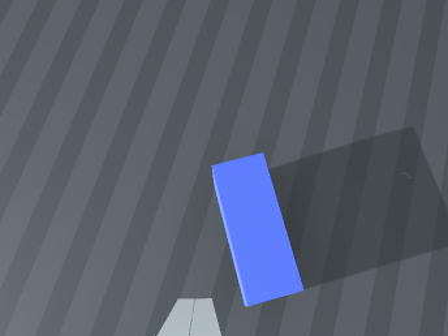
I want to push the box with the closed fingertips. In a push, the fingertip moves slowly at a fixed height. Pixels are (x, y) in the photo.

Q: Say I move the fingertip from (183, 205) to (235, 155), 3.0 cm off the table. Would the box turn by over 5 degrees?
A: Yes.
